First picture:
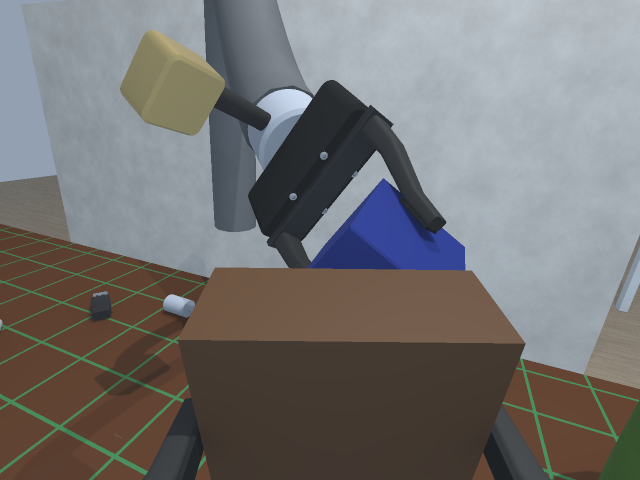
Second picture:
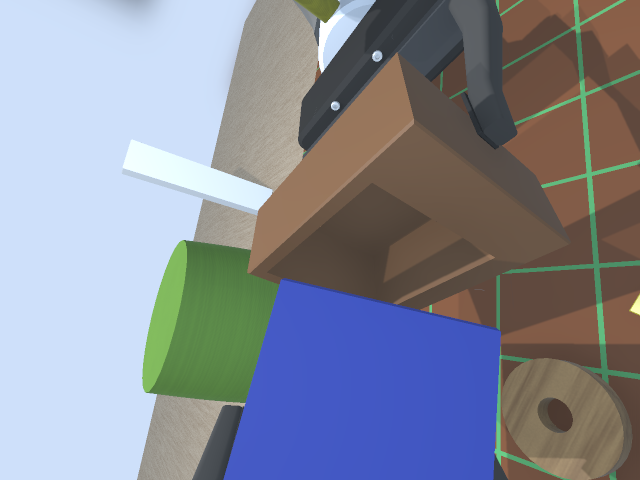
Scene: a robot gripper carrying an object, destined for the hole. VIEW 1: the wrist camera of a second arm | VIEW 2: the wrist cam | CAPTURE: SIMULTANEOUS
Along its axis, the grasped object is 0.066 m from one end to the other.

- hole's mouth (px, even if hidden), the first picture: [357, 346]
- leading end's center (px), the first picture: [361, 313]
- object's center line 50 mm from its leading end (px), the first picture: [384, 257]
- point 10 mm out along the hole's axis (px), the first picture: [355, 328]
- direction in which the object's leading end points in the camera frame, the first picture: [-0.35, 0.43, -0.83]
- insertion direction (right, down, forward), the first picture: [0.00, 0.46, -0.89]
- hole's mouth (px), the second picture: [375, 265]
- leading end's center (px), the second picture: [372, 317]
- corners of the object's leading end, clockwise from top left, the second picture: [284, 278], [496, 328], [430, 342], [298, 310]
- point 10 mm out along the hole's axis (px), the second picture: [377, 289]
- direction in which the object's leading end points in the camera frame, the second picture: [0.23, -0.91, 0.34]
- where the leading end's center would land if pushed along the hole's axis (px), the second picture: [369, 269]
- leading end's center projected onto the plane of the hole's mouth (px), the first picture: [367, 346]
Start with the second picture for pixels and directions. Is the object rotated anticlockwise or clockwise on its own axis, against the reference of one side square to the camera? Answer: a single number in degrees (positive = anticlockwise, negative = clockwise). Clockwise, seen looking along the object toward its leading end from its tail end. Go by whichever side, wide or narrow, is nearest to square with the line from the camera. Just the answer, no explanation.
-6.3
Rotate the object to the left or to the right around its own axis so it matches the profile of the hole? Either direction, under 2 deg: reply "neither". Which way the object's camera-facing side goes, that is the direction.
right
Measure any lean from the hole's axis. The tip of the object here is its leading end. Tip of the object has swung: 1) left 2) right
2
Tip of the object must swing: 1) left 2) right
1
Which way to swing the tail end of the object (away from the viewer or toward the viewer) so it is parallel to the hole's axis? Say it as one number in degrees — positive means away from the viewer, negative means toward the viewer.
-14.3
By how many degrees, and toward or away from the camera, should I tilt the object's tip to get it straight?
14.3 degrees, away from the camera.
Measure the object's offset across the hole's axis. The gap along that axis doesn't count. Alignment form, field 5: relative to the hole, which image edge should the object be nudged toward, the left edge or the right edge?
Right edge
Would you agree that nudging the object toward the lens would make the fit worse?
No
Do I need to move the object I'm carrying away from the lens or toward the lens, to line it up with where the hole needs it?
I need to move it toward the lens.
